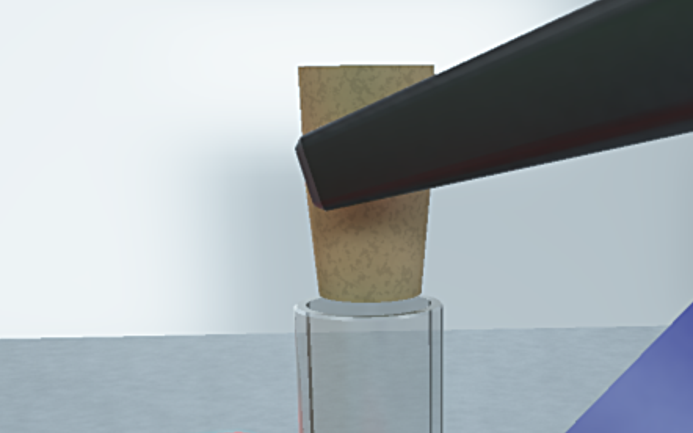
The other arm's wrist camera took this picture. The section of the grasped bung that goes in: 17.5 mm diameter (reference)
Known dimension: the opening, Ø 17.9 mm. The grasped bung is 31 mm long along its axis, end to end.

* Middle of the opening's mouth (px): (368, 303)
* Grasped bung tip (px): (370, 293)
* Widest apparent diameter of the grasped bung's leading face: 102 px
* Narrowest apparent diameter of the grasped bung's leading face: 18 px
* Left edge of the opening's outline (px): (306, 304)
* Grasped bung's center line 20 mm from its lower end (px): (367, 148)
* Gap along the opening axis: 1.2 mm
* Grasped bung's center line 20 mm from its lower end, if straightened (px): (367, 148)
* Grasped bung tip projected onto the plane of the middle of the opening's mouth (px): (370, 301)
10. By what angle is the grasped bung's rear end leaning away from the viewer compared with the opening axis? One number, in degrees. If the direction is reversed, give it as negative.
0
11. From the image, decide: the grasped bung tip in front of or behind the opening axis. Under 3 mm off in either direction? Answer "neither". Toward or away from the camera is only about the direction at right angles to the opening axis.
neither
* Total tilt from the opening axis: 0 degrees
